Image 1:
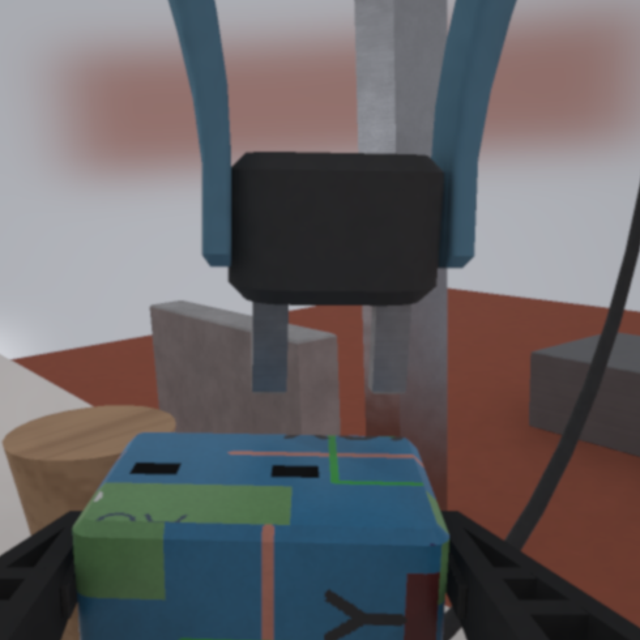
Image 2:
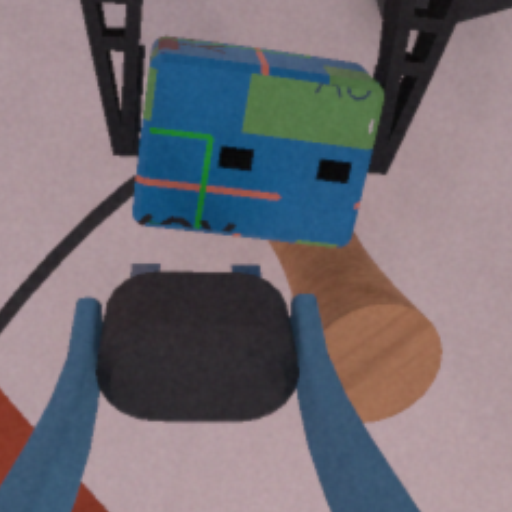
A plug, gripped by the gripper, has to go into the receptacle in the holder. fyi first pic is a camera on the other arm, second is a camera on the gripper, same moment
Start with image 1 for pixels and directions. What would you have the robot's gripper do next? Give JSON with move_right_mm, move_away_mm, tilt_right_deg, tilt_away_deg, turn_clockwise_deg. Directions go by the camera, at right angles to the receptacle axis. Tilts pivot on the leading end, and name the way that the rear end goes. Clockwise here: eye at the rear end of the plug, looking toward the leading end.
{"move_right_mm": -17.4, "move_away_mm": -24.9, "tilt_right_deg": -1, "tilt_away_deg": -1, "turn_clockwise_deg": 7}
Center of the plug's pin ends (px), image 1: (327, 391)
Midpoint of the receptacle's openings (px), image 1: (225, 470)
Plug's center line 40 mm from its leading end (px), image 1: (336, 168)
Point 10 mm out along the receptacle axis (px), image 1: (224, 409)
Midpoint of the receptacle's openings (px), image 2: (285, 164)
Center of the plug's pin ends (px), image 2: (195, 271)
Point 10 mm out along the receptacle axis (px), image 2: (291, 181)
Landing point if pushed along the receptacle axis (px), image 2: (194, 259)
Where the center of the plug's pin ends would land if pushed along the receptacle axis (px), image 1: (327, 421)
